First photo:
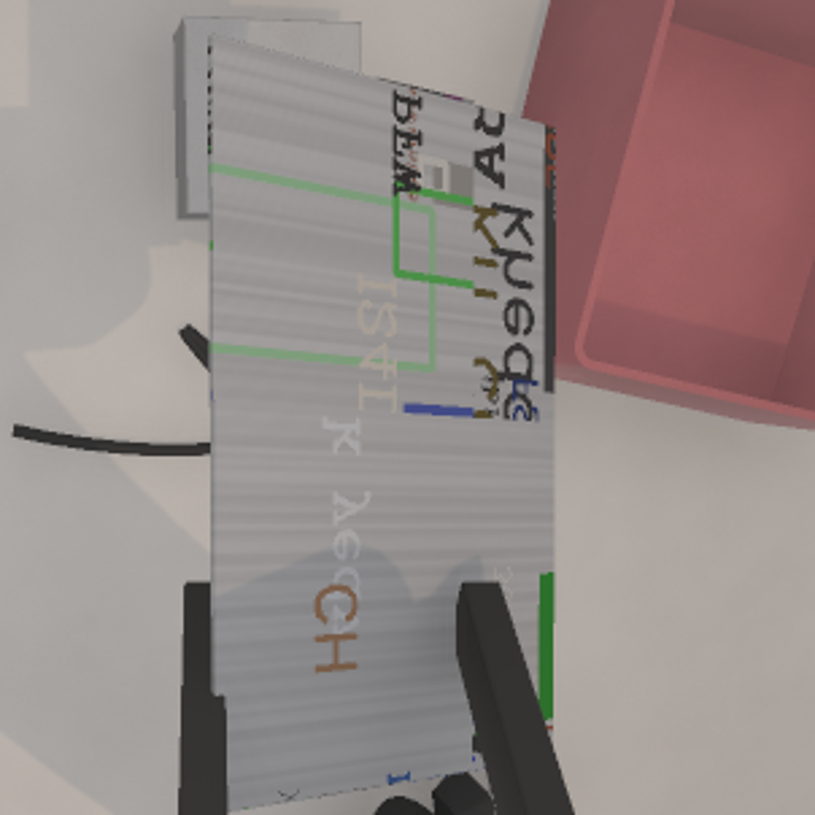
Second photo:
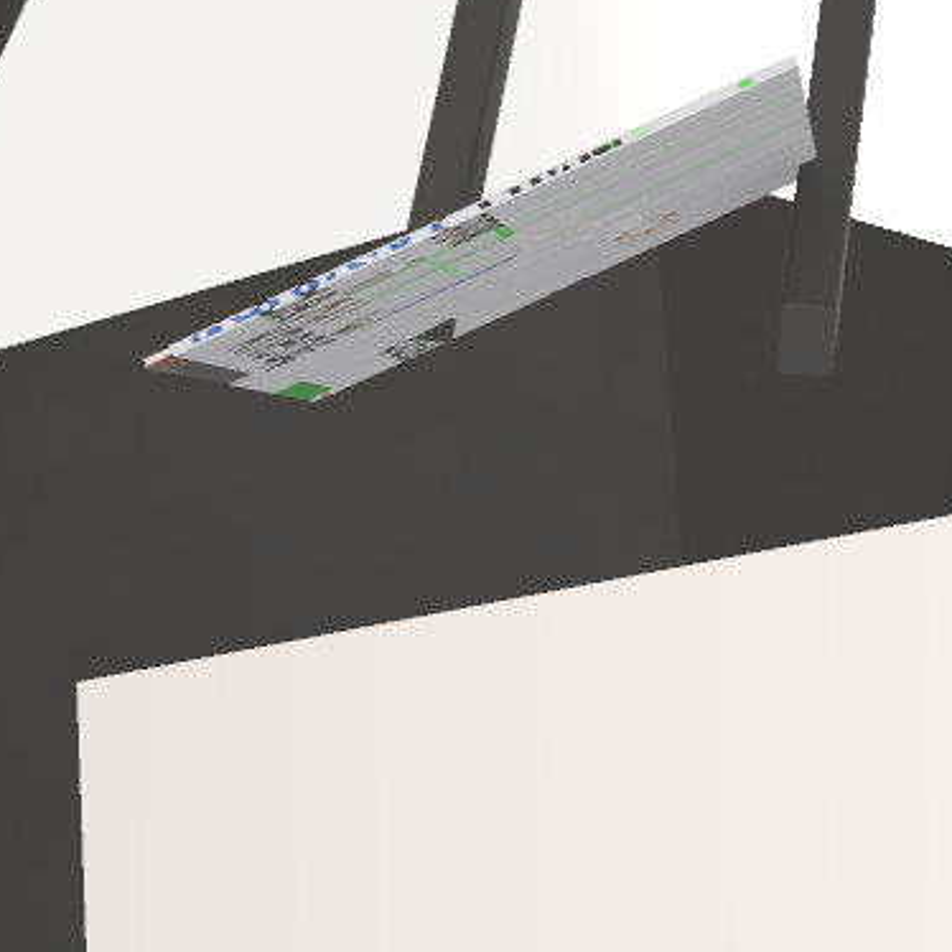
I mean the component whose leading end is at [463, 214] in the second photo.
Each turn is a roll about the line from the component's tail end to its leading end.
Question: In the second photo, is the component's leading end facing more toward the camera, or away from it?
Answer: toward
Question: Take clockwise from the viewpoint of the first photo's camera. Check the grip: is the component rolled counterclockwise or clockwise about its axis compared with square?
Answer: clockwise
